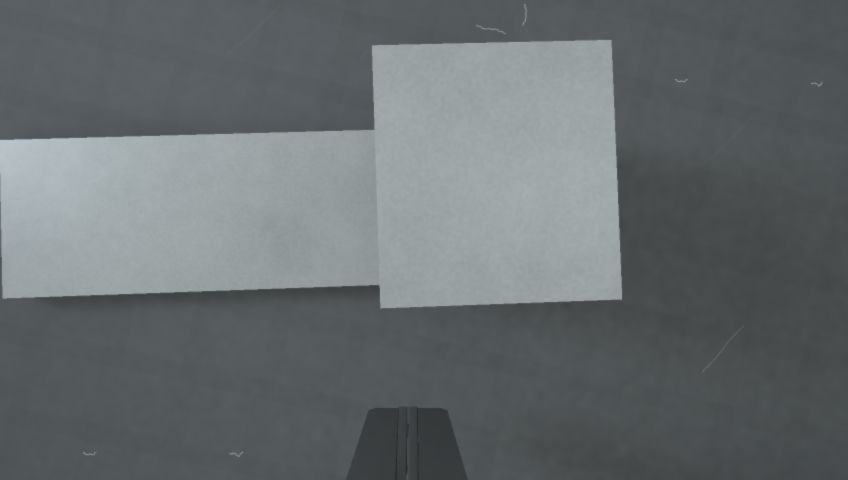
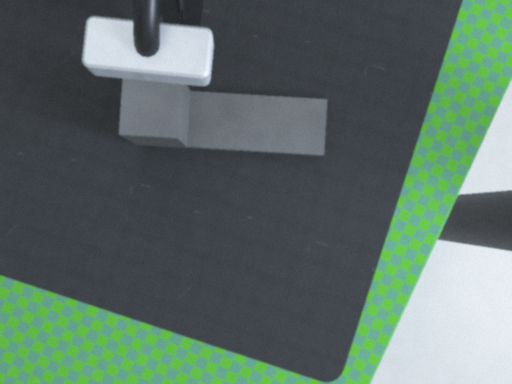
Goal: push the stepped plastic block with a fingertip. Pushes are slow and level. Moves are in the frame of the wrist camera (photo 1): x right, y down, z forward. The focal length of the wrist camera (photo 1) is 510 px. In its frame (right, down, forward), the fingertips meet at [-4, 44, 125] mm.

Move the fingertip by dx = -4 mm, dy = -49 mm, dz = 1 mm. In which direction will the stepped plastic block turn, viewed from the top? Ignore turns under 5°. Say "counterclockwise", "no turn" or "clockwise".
no turn

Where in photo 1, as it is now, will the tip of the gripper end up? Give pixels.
[390, 220]

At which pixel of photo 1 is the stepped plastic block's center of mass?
[391, 200]
